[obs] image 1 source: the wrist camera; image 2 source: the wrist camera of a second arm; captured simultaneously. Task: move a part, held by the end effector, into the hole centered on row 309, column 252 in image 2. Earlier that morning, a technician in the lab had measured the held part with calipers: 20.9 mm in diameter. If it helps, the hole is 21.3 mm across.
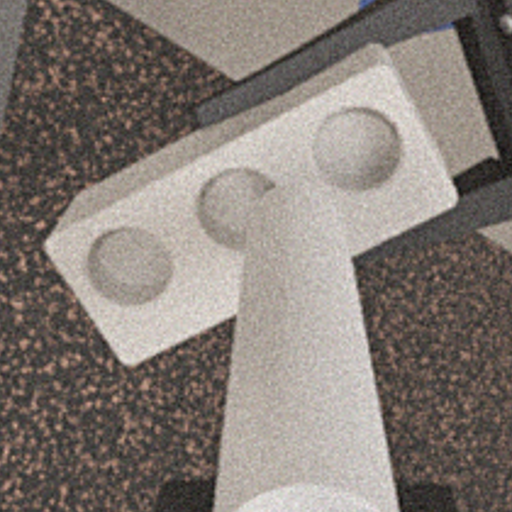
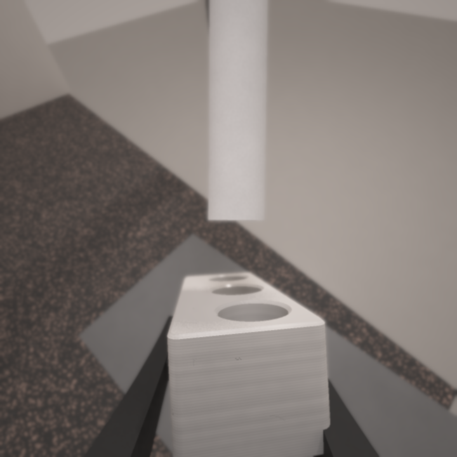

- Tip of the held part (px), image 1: [295, 230]
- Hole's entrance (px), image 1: [356, 151]
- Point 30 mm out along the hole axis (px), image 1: [362, 194]
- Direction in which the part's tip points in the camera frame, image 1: [-0.02, -0.25, 0.97]
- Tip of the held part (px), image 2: [236, 220]
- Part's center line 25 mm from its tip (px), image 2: [237, 151]
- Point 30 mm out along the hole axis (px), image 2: [247, 210]
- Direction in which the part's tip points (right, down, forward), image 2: [-0.01, 1.00, 0.04]
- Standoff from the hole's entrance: 28.1 mm
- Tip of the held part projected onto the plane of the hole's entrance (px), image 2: [240, 297]
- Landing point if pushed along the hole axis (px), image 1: [298, 186]
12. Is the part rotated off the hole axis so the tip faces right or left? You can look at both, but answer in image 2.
Left
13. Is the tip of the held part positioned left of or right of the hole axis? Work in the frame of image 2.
Left
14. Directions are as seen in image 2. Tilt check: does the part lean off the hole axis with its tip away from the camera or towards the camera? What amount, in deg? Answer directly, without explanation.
3° away
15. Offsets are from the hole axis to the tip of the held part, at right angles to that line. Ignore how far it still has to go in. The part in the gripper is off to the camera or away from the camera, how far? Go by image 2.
Away from the camera, 16.1 mm.
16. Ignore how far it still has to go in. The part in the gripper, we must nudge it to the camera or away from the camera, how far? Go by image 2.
To the camera, 16.1 mm.
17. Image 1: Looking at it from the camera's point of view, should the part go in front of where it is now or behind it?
front
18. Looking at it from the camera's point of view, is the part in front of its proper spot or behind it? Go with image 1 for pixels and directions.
behind
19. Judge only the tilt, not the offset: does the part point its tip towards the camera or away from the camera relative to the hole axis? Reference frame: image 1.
Away
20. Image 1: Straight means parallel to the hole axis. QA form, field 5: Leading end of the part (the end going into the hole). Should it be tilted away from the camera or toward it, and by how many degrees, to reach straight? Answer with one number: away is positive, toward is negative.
-4°
